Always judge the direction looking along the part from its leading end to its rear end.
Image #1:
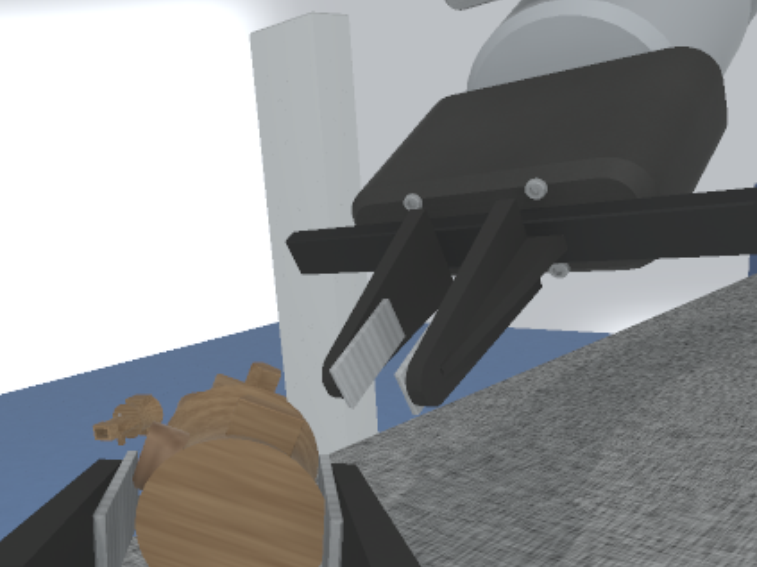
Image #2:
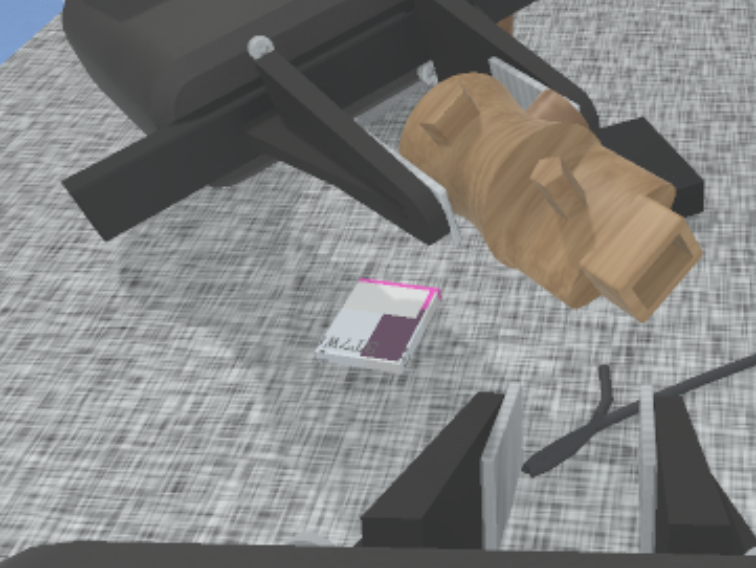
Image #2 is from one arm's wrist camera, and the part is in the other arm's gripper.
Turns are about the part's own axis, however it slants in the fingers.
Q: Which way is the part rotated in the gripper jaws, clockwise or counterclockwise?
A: Counterclockwise
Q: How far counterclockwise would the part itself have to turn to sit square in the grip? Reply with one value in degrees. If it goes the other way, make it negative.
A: -19
